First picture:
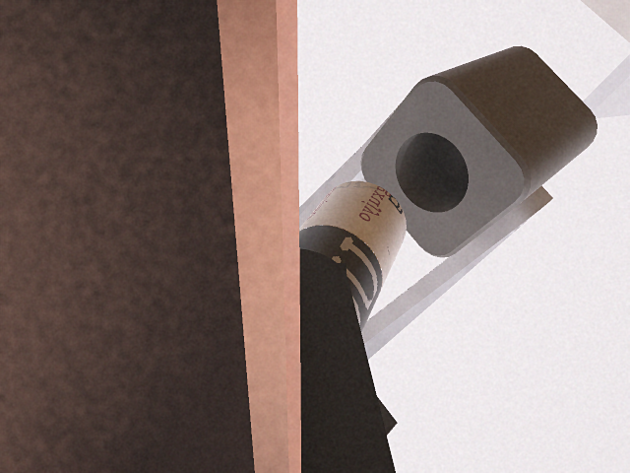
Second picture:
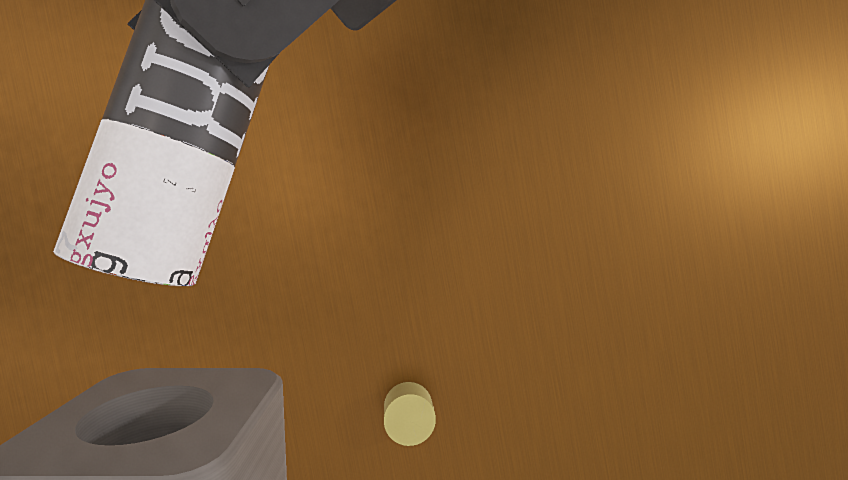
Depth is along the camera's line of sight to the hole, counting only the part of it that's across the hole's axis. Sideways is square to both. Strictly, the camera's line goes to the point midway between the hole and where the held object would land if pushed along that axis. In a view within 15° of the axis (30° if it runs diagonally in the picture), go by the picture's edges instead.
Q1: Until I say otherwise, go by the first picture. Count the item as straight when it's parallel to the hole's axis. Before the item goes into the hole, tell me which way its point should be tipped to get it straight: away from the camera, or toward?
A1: Toward
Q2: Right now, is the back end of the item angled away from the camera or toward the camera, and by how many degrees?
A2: Toward the camera, 15.8 degrees
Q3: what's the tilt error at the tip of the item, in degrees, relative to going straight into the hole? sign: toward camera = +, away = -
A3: -15.8°
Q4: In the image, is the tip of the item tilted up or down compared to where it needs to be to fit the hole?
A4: up
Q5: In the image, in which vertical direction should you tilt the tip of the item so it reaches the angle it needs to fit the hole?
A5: Down
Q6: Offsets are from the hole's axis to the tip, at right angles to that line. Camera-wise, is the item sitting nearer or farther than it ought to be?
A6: farther
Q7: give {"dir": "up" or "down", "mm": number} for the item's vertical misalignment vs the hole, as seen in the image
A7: {"dir": "down", "mm": 1.7}
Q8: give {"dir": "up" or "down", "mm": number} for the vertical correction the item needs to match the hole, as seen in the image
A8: {"dir": "up", "mm": 1.7}
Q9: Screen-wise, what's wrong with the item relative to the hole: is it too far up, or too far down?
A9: It's too far down on the screen.
